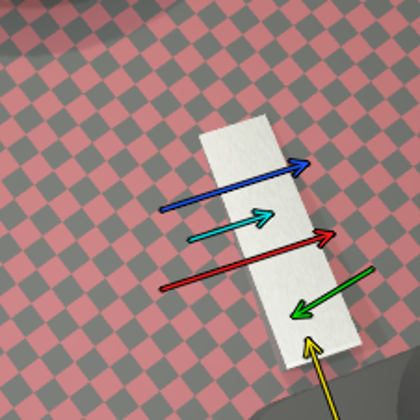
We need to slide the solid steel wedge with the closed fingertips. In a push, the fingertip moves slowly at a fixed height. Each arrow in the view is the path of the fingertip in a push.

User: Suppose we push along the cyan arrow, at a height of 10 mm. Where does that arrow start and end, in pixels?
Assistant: From [189, 240] to [270, 214]

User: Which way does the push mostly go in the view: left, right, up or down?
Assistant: right

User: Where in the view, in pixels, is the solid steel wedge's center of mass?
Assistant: [285, 268]

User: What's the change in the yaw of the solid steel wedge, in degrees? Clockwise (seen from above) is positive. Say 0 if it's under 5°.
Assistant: 22
